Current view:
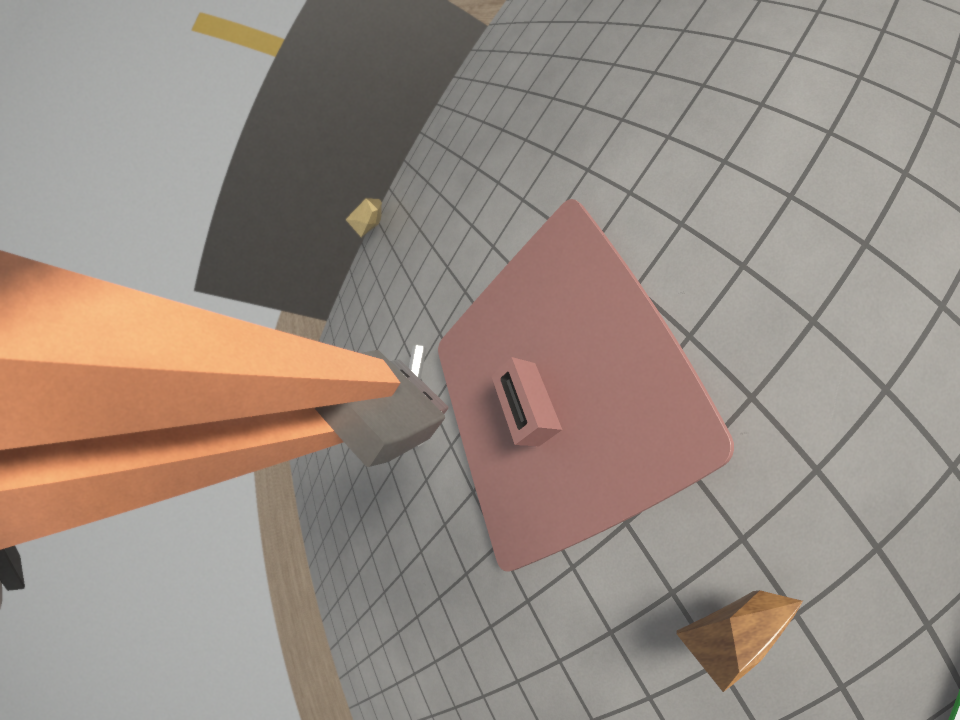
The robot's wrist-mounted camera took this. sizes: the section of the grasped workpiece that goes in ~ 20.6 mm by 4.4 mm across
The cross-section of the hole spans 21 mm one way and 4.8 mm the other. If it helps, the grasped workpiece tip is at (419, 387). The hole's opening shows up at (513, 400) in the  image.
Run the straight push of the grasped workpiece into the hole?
Not yet. Tilt the grasped workpiece's back end 16 degrees up in the image and 28 degrees away from the camera, pivoting on its tip. Roll it 13 degrees clockwise, as seen from its back end. Move the grasped workpiece 1 mm up in the image. Then slide it straight in.

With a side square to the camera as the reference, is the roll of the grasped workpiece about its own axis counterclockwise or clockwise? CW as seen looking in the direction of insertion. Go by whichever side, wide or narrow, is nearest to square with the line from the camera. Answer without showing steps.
Counterclockwise
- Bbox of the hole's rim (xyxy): [499, 370, 528, 431]
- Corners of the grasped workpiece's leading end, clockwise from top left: (398, 358), (449, 407), (441, 418), (391, 369)
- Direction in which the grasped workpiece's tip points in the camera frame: [0.41, -0.16, 0.90]
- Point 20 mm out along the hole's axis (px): (465, 392)
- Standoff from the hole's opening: 36 mm
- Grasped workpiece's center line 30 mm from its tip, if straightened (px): (317, 370)
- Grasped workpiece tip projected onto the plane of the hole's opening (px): (512, 402)
